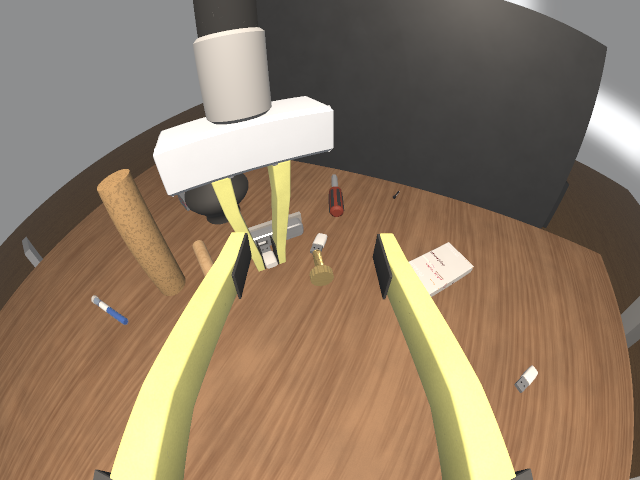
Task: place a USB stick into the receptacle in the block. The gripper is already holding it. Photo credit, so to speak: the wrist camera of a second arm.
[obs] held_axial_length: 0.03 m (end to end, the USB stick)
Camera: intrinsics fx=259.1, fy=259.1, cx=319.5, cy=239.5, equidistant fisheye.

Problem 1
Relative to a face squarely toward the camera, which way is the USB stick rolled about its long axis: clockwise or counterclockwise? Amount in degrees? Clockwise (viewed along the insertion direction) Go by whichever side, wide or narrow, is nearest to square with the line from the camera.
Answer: Can't tell exactly from this view: probably between 28.0° clockwise and 3.0° counterclockwise. A closer look or another angle would help.

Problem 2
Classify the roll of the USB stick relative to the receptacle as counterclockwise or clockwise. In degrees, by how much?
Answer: Can't tell exactly from this view: somewhere between 14.0° clockwise and 18.0° counterclockwise. I'd look again from closer, or from another side.

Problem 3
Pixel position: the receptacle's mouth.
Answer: (262, 243)

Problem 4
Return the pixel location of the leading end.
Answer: (263, 247)

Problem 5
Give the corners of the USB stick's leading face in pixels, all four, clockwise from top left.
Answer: (258, 247), (268, 244), (269, 246), (259, 250)

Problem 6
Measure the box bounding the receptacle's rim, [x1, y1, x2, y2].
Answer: [256, 240, 267, 247]

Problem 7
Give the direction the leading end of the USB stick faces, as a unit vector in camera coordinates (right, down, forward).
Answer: [-0.44, -0.62, 0.65]

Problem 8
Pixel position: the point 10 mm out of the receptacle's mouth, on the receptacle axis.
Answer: (264, 249)

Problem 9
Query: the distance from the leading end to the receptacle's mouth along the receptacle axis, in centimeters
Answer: 0.6 cm

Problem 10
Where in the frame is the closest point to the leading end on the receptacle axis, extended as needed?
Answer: (263, 247)

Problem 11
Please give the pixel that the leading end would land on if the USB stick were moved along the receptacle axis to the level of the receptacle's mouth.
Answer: (262, 243)
